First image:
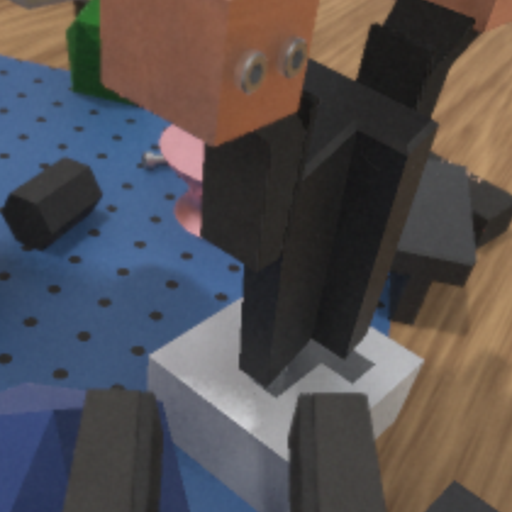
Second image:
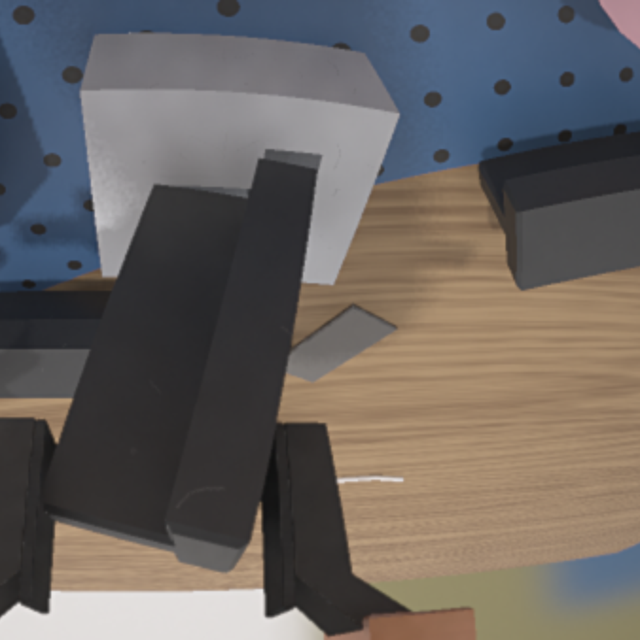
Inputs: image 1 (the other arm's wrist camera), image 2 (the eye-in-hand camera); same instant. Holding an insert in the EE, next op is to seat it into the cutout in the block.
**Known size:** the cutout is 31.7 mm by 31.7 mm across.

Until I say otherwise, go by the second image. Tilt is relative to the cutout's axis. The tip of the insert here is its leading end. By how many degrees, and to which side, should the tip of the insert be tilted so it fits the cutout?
15° to the left
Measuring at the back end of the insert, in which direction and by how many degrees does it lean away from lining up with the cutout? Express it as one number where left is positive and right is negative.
+15°
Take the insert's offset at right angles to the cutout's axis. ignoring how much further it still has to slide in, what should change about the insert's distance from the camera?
make it farther
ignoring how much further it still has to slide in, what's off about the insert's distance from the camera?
it's too close
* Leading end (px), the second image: (230, 207)
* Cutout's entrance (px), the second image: (234, 205)
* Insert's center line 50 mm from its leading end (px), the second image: (169, 429)
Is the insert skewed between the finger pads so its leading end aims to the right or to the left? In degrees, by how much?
Right, 14 deg
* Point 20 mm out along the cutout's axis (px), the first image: (313, 303)
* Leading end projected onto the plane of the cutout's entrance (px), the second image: (229, 192)
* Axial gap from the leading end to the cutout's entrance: 4.7 mm
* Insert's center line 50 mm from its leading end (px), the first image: (309, 204)
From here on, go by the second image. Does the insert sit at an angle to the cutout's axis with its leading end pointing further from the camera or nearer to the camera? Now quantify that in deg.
Nearer, 2 deg
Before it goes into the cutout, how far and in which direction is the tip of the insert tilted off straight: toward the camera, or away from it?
2° toward the camera
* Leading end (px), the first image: (287, 343)
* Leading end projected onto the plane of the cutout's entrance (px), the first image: (284, 355)
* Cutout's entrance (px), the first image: (297, 360)
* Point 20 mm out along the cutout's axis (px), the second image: (242, 274)
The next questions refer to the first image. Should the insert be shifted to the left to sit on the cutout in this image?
No
